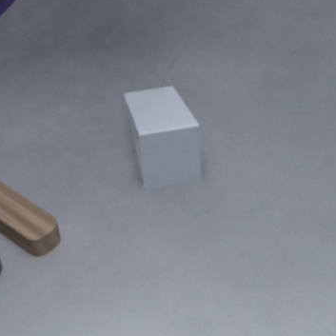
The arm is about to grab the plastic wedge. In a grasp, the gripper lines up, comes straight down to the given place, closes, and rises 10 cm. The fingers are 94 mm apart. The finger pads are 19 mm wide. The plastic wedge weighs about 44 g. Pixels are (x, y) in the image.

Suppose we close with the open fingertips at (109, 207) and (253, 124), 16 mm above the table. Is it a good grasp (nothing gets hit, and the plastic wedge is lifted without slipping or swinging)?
No
